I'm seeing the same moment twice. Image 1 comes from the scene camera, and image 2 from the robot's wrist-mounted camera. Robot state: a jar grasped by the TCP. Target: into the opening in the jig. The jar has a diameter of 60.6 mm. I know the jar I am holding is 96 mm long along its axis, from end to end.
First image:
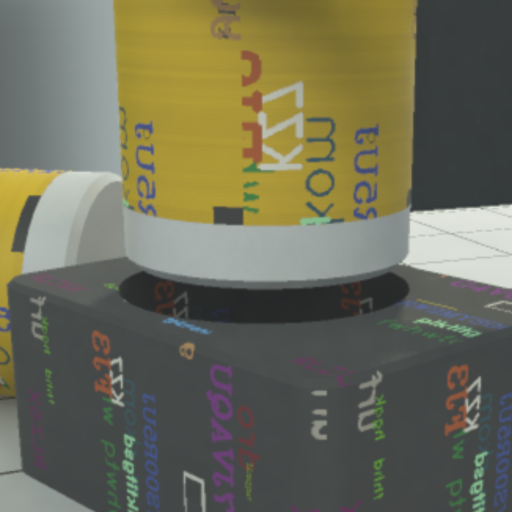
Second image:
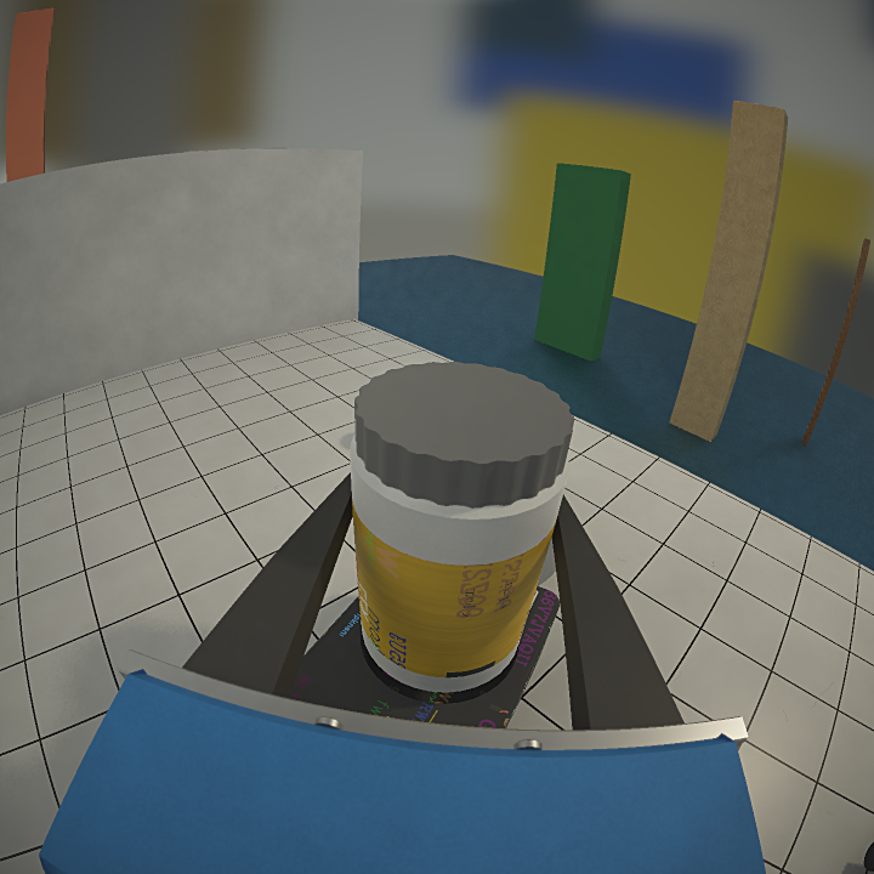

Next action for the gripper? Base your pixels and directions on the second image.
It's lined up and straight, so push it straight in.

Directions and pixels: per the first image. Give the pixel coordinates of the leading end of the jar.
(268,257)

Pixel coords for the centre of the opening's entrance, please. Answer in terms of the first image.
(265,285)

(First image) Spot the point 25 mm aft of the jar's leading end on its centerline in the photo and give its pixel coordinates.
(267,140)

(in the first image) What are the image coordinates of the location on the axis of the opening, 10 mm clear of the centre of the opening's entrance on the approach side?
(265,239)

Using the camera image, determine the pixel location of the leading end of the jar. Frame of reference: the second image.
(441,627)

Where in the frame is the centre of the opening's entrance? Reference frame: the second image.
(440,634)

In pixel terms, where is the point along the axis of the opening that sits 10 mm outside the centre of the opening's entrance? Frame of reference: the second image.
(441,619)

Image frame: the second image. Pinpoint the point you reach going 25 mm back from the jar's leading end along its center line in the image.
(445,585)

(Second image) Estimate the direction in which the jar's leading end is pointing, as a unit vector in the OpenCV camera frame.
[-0.07, 0.87, 0.49]

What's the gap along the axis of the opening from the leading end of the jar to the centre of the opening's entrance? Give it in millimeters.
6.1 mm

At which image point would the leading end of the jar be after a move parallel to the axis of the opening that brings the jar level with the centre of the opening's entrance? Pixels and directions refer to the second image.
(440,636)

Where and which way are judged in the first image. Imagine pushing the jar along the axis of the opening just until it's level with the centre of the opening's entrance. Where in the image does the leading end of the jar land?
(268,285)
